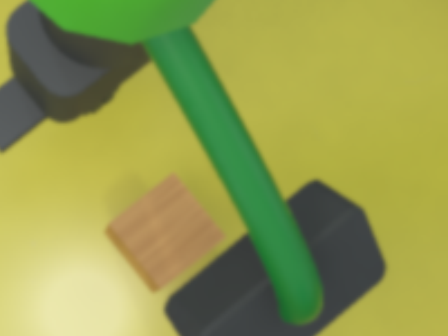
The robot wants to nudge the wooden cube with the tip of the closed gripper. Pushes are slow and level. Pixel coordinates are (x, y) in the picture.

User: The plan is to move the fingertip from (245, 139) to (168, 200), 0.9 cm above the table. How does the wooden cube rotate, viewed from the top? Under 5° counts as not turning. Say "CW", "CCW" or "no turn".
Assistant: CCW
